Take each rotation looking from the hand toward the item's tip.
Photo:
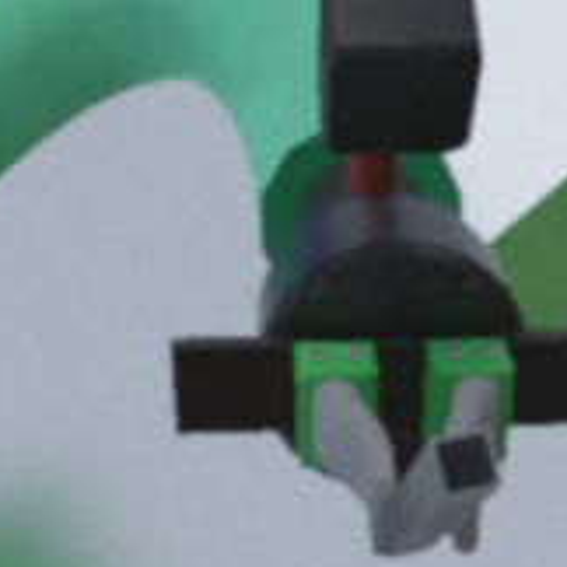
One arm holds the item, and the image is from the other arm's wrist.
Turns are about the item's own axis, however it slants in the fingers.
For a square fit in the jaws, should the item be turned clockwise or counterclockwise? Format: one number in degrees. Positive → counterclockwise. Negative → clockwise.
12
